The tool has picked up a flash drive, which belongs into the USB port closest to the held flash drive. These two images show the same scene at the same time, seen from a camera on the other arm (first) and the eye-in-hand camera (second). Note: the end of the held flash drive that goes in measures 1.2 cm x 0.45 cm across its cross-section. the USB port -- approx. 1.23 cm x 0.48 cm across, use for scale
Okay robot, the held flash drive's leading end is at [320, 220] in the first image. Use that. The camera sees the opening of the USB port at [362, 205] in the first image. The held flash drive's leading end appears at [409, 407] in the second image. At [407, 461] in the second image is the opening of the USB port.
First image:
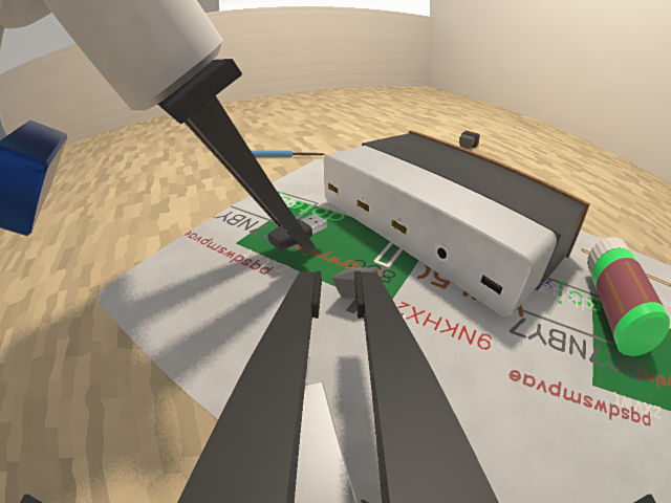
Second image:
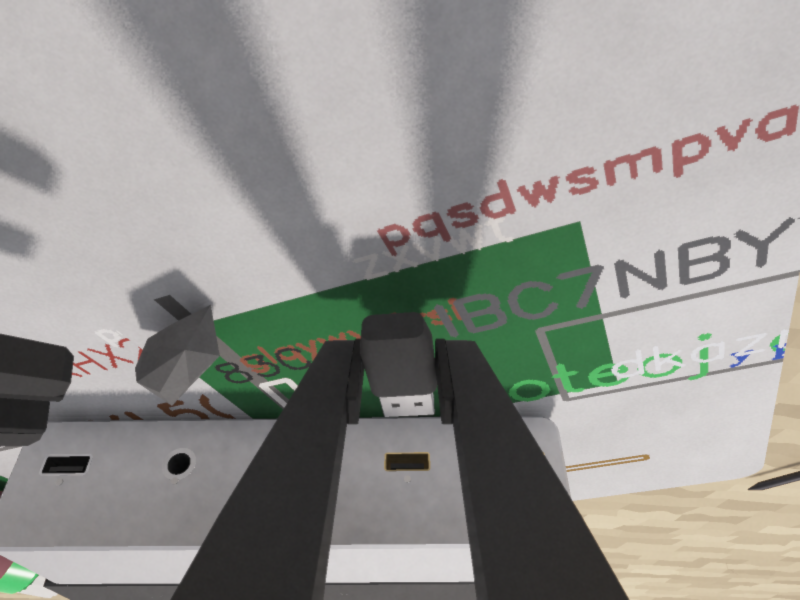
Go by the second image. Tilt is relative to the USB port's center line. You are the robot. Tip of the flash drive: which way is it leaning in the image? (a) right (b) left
a

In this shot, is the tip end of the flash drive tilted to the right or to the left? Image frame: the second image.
It's tilted to the right.
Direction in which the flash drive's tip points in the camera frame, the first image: [0.74, -0.39, 0.54]
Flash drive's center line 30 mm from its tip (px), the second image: [394, 337]
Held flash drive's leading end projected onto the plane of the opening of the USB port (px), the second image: [410, 462]

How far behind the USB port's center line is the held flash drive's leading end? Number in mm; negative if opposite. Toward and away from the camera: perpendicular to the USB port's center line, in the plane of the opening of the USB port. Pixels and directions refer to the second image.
-0.2
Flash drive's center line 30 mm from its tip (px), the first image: [279, 239]
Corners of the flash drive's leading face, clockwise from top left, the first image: [314, 213], [327, 220], [327, 227], [314, 219]
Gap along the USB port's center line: 32.4 mm

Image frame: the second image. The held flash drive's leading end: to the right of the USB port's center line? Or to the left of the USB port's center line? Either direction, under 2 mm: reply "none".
none

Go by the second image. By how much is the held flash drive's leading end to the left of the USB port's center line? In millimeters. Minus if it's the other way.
-0.9
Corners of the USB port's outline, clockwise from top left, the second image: [385, 453], [428, 453], [429, 469], [385, 469]
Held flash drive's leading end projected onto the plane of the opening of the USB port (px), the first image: [362, 204]
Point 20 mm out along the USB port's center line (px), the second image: [406, 430]
